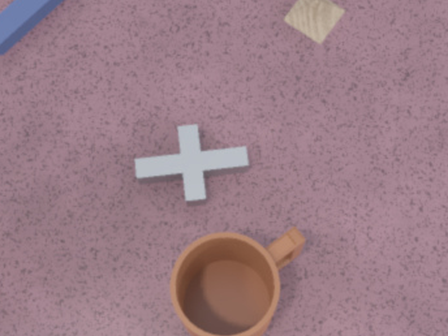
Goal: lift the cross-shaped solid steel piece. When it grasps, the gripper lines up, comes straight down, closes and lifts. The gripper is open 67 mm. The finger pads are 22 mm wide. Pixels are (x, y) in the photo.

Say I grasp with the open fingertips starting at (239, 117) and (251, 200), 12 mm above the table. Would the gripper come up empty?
No
